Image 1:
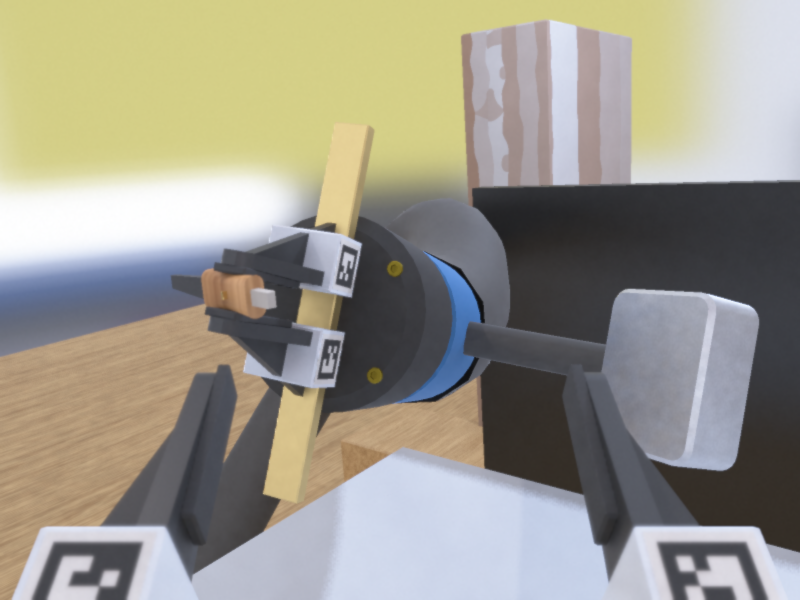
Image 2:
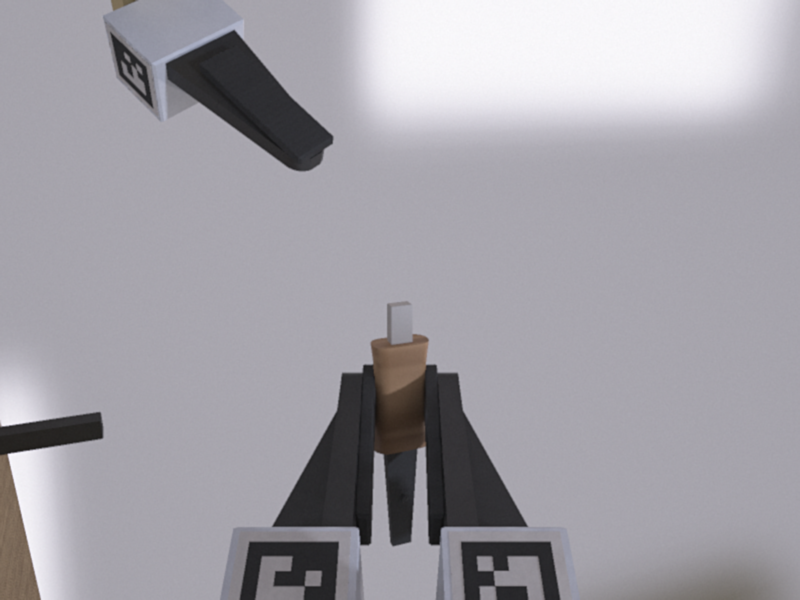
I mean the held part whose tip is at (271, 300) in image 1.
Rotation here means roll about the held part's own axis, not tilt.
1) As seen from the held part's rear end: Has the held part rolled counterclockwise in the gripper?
No

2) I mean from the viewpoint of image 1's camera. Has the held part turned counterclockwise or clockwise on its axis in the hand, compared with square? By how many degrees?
Counterclockwise, 20.6 deg

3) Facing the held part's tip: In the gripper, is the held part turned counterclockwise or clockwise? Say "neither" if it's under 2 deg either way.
Counterclockwise
